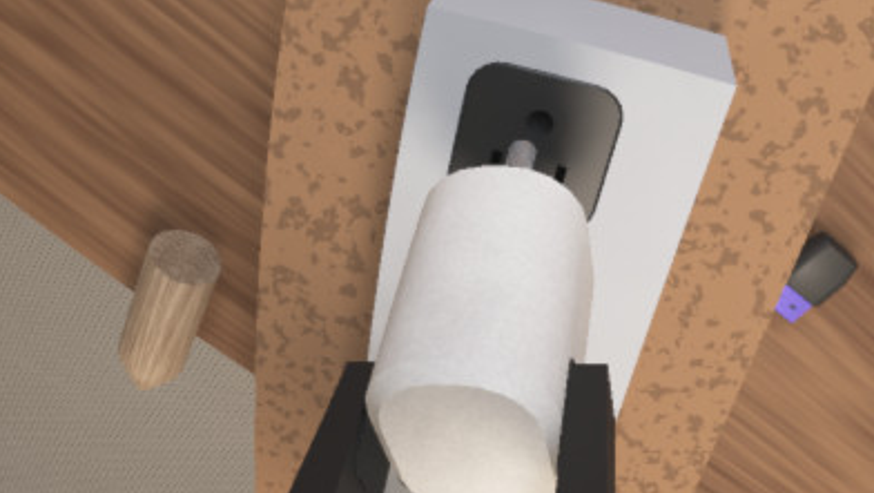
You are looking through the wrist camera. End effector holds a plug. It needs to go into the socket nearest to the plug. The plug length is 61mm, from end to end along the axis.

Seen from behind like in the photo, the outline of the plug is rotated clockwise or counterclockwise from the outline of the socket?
counterclockwise
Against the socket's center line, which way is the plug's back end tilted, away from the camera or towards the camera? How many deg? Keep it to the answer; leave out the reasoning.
Away, 12°
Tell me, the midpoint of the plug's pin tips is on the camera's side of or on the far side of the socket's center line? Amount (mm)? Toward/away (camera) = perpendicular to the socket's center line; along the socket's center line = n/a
Far side, 1.0 mm
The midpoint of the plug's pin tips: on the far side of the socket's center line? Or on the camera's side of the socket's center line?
Far side
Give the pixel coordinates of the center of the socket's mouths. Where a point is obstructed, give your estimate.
[532, 150]
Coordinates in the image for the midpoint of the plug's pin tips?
[527, 174]
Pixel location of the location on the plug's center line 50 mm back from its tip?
[481, 393]
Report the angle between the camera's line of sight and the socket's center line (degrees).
27°
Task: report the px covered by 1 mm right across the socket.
5.3
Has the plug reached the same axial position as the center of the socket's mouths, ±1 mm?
No
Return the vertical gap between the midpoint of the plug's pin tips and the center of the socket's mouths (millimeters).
8.0 mm
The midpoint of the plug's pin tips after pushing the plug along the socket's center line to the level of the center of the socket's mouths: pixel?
[531, 155]
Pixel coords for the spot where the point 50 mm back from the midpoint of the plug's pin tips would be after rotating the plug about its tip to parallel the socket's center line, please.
[493, 343]
